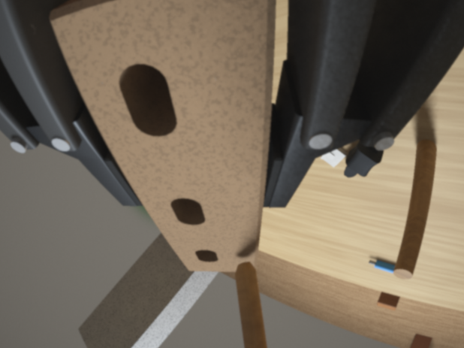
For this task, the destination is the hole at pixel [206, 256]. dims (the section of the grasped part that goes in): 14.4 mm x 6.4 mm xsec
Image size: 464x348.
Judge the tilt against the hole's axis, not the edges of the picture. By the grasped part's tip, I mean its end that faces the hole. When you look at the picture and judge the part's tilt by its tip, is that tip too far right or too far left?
The tip is too far left.
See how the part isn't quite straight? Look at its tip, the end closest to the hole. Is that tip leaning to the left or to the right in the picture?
Left
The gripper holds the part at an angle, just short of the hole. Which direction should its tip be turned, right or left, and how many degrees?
Right, 7 degrees
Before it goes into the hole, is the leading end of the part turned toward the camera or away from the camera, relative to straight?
toward
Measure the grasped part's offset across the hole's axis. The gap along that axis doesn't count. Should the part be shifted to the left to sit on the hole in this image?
Yes
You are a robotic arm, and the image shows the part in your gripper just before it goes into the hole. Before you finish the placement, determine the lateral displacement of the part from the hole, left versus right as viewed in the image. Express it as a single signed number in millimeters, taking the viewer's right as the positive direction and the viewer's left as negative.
+16.7 mm
